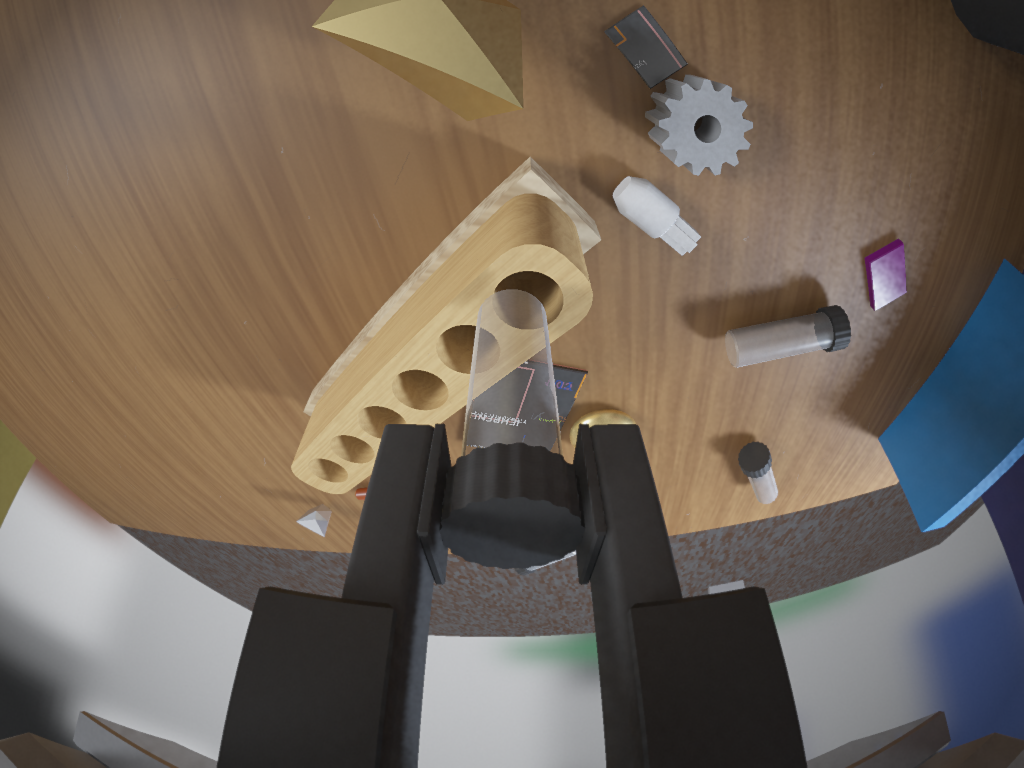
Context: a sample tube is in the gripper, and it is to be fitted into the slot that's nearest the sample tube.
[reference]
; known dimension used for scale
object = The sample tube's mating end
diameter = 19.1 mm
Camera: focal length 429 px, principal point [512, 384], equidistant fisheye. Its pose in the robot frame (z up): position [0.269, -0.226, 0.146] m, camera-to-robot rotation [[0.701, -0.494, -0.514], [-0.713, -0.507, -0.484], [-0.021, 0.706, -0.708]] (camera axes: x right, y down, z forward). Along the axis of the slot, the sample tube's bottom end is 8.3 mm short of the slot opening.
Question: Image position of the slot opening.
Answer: [528, 301]

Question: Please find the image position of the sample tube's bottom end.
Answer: [511, 318]

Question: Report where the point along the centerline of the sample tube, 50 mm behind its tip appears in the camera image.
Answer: [511, 457]

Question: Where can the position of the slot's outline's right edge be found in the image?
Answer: [563, 302]

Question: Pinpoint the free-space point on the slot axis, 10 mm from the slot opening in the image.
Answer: [528, 321]

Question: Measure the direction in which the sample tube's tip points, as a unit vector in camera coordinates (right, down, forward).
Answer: [0.00, -0.64, 0.77]

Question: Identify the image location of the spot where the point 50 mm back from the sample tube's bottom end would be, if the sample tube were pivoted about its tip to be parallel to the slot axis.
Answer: [506, 471]

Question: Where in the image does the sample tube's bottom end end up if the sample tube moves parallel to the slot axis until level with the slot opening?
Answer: [512, 301]

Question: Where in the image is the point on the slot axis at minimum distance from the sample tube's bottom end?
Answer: [528, 318]

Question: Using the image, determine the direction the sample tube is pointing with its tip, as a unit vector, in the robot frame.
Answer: [-0.08, -0.05, -1.00]

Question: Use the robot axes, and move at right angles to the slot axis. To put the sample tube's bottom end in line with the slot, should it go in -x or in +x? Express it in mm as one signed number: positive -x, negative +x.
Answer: -3.2

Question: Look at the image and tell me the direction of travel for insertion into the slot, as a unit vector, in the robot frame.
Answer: [0.00, 0.00, -1.00]

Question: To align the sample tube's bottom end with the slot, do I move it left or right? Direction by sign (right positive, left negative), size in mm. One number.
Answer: +4.5

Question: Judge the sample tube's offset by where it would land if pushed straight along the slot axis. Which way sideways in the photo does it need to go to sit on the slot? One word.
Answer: right

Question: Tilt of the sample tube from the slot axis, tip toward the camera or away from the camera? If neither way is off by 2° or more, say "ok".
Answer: Away

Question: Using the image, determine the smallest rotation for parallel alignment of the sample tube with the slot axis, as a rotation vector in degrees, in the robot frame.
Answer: [3, -4, 0]
